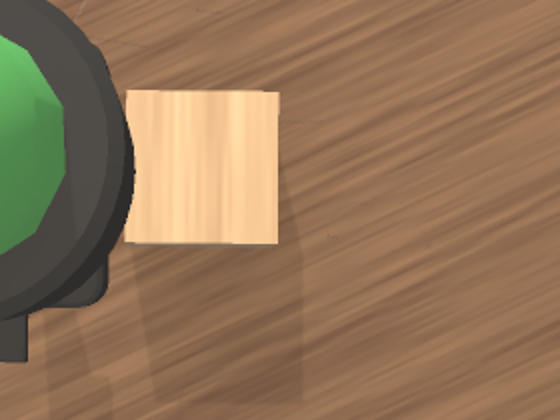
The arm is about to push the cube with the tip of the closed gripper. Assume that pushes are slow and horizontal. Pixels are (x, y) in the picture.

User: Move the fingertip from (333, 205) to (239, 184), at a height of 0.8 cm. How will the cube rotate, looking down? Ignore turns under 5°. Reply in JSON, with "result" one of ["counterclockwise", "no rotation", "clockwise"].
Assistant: {"result": "no rotation"}
